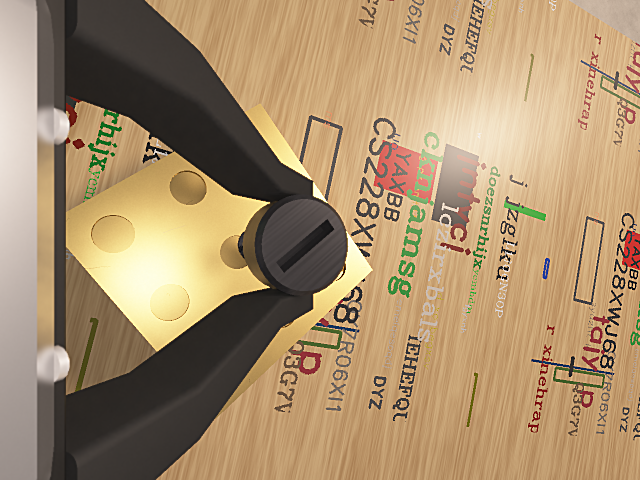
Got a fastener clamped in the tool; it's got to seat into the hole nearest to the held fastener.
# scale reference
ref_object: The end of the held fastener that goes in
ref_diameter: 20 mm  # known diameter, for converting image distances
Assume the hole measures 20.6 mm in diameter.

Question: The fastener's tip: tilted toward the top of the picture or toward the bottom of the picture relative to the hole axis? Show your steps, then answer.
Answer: Tip at (255, 245)
50 mm back along its center line: (286, 245)
If it were straight, that would be at (287, 234)
The difference has a component of 10.2 px toward the bottom of the picture
At about 2.34 px/mm, that's 10.2 / 2.34 = 4.4 mm
Its back end leans asin(4.4 / 50) = 5° that way, so its tip points toward the top of the picture
Final answer: up
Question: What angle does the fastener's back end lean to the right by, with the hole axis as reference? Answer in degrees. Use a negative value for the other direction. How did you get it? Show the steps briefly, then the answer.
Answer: Tip at (255, 245)
50 mm back along its center line: (286, 245)
If it were straight, that would be at (287, 234)
The difference has a component of 0.5 px to the left
At about 2.22 px/mm, that's 0.5 / 2.22 = 0.2 mm
Its back end leans asin(0.2 / 50) = 0° that way
Final answer: 0
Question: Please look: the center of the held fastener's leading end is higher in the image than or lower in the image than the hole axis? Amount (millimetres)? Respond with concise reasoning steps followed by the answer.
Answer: Tip at (255, 245), hole at (237, 252)
Gap along the axis ≈ 26.2 mm
Pushed straight in, it lands at (243, 248)
Its miss has a component of 3.6 px toward the top of the picture
Scale that way ≈ 1.62 px/mm
Offset = 3.6 / 1.62 = 2.2 mm
Final answer: higher, 2.2 mm
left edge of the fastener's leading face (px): (238, 244)
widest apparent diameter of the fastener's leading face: 33 px
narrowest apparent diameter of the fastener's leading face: 32 px
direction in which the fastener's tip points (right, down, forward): [-0.42, 0.00, 0.91]
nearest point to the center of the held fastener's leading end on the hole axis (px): (248, 248)
